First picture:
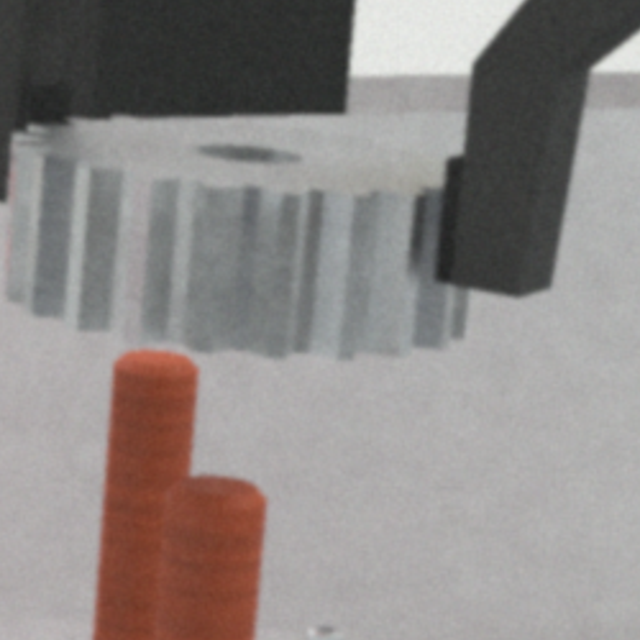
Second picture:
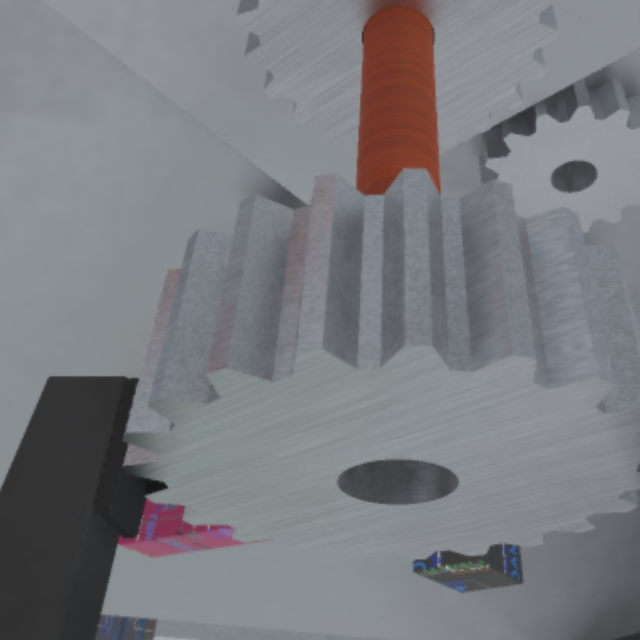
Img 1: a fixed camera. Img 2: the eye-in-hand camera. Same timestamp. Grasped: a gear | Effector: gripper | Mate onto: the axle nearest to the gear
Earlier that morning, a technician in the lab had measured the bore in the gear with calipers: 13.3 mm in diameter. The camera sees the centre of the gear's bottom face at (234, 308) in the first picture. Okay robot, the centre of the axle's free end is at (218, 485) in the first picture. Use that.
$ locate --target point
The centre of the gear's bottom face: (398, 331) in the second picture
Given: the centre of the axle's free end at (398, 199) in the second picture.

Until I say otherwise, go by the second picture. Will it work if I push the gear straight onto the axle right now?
Yes. It's lined up and straight, so slide it straight on.
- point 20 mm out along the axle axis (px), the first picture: (231, 329)
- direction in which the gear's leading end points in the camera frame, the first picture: [-0.08, 0.97, 0.24]
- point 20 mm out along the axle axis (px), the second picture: (398, 315)
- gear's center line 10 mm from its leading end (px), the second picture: (398, 404)
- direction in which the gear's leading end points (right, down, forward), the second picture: [0.00, -0.77, 0.64]
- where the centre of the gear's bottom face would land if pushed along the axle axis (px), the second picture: (398, 198)
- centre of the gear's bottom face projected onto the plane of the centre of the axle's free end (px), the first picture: (219, 484)
